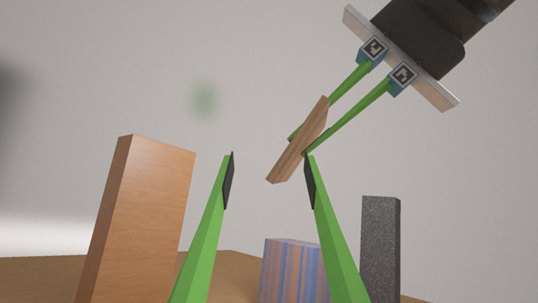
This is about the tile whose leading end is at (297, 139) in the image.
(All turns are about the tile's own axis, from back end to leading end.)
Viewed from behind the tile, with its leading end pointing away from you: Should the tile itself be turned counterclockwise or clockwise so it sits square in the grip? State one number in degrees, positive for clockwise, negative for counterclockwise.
-14
